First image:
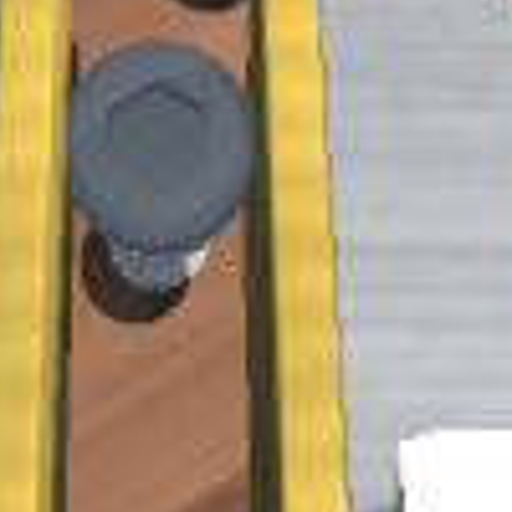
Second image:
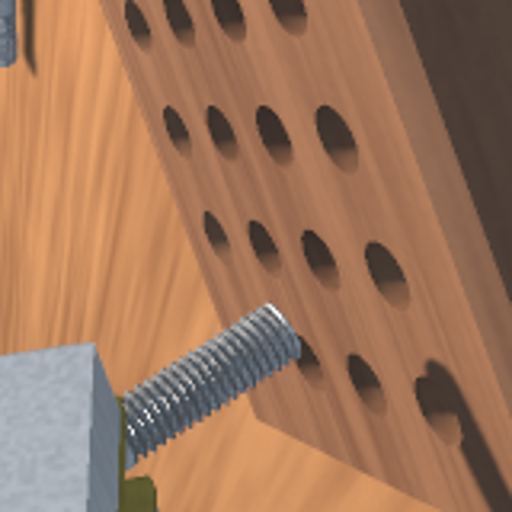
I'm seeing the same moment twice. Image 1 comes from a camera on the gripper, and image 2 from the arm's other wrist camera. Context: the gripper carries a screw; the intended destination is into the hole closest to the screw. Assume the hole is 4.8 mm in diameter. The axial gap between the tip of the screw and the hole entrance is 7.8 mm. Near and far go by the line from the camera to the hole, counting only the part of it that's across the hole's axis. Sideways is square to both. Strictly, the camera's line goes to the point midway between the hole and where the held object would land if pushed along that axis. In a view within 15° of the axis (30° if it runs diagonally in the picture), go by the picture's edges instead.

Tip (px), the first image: (158, 237)
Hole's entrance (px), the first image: (135, 264)
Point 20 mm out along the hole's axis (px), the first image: (204, 186)
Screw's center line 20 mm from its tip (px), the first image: (158, 158)
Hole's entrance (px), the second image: (387, 276)
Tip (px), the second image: (284, 329)
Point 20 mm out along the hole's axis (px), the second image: (109, 416)
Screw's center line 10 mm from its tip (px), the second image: (147, 417)
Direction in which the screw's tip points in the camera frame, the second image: [0.85, -0.45, 0.29]
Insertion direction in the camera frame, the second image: [0.88, -0.34, 0.34]
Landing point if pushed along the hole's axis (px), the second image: (387, 276)
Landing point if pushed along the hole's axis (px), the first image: (134, 264)
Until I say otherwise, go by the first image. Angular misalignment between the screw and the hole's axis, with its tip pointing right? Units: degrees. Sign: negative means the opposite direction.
7
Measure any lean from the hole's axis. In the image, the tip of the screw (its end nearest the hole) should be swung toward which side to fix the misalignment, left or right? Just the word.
left
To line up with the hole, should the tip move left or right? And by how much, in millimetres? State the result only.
0 mm
